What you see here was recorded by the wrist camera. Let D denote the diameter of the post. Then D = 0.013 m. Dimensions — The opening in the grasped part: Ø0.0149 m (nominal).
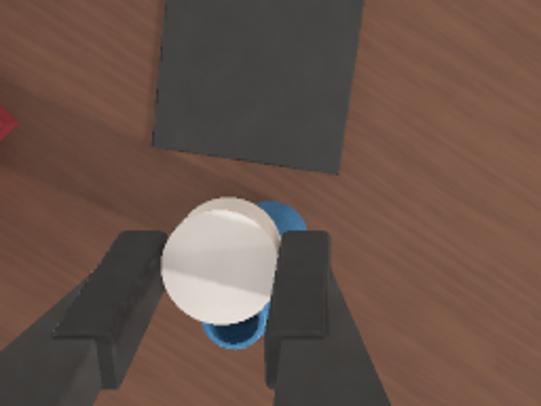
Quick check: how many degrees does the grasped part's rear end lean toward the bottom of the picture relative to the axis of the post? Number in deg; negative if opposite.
+1
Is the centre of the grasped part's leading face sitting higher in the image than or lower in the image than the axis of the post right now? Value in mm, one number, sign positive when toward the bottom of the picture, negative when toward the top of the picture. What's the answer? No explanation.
-15.9
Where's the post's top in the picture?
(233, 319)
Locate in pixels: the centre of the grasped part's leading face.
(229, 249)
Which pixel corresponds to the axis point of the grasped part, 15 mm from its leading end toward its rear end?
(220, 268)
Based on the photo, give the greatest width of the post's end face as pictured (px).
64 px
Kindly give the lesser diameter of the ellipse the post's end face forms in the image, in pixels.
61 px
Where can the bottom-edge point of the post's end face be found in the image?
(234, 349)
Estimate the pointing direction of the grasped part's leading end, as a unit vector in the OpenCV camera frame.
[-0.04, -0.21, 0.98]
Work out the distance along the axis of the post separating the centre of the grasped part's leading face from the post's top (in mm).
8.2 mm
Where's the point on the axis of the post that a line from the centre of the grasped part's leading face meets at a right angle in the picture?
(227, 331)
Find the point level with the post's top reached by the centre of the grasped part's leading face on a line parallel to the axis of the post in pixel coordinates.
(234, 241)
